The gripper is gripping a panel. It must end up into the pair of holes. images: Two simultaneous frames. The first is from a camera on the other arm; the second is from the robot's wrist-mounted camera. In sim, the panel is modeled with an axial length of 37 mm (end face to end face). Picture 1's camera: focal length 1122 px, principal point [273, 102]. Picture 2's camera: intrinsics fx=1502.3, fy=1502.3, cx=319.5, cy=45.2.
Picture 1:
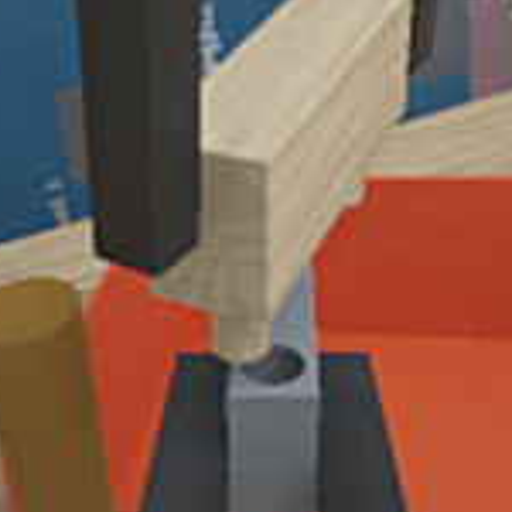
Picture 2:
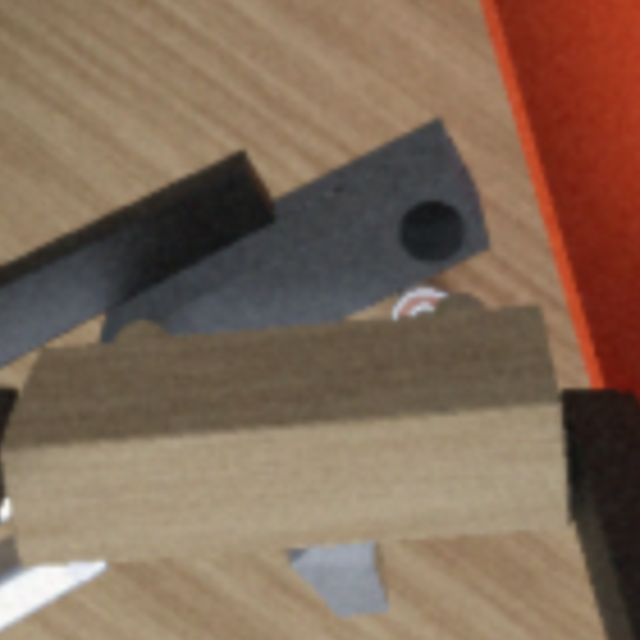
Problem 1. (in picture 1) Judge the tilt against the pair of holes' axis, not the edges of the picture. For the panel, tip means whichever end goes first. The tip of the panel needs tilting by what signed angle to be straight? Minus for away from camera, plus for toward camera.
+3°

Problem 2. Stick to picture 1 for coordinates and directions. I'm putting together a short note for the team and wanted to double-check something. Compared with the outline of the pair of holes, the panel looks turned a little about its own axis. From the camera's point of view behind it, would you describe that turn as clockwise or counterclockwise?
Clockwise

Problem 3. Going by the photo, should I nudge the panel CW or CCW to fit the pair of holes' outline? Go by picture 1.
Nudge it 21° CCW.

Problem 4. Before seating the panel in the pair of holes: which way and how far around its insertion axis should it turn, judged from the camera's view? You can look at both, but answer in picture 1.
counterclockwise 21°

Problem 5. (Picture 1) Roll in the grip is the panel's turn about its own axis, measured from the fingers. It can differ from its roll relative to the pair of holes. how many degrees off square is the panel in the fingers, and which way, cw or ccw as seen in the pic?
8° ccw

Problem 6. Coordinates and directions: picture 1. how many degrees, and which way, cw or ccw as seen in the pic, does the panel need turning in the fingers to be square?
8° cw

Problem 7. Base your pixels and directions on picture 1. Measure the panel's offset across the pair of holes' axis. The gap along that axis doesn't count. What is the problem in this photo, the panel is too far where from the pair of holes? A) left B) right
B

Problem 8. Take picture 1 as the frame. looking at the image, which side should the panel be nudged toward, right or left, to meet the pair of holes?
left
